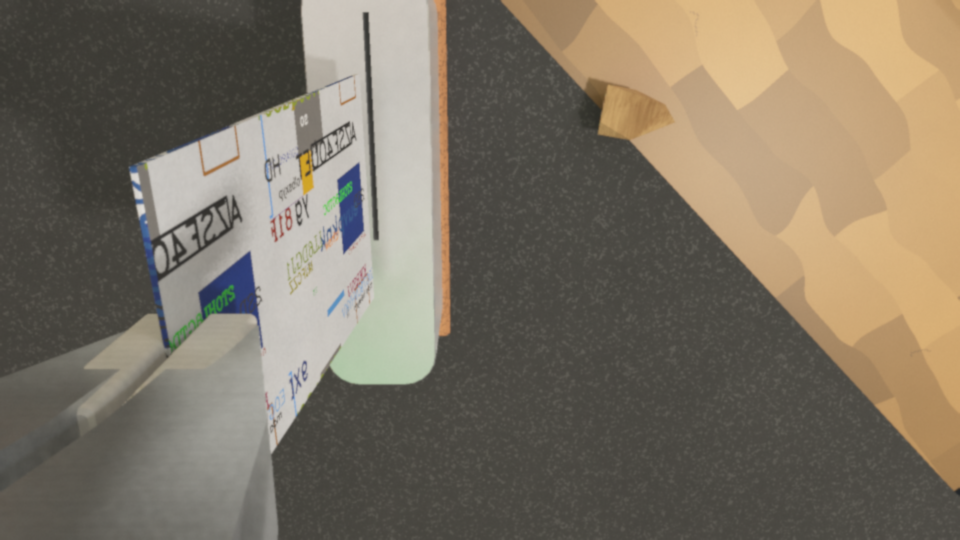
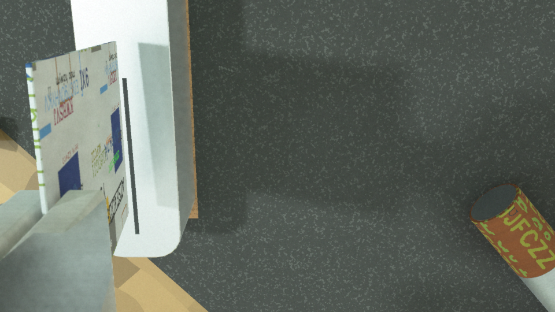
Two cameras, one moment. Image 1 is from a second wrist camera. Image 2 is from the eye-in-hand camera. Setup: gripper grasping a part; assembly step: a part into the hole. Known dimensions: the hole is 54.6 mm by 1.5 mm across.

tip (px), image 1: (365, 192)
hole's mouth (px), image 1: (371, 131)
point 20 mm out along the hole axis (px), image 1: (357, 143)
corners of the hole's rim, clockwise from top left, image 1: (362, 15), (368, 16), (379, 237), (373, 237)
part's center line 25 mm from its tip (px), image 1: (331, 225)
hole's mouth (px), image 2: (131, 159)
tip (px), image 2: (121, 130)
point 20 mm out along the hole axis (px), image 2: (114, 180)
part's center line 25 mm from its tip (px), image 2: (108, 148)
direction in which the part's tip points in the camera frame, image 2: [-0.13, -0.24, 0.96]
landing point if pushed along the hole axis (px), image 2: (129, 122)
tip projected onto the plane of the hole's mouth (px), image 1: (371, 183)

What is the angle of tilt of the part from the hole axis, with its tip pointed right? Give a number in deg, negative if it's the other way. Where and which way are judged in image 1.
8

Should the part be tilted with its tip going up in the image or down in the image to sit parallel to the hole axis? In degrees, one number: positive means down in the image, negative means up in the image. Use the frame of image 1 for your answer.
4

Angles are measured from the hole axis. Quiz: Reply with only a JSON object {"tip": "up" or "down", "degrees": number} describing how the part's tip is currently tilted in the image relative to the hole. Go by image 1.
{"tip": "up", "degrees": 4}

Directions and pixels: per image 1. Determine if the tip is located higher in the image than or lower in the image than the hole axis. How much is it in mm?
12.8 mm lower

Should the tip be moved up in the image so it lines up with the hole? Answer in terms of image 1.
yes

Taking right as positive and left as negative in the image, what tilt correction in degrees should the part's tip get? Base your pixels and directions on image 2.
8°

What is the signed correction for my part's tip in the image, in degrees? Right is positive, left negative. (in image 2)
8°
